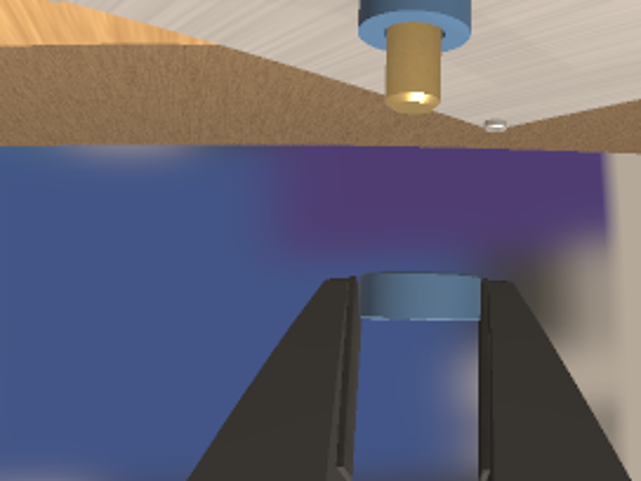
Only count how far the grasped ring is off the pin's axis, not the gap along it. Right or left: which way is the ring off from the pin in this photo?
It's off to the right.
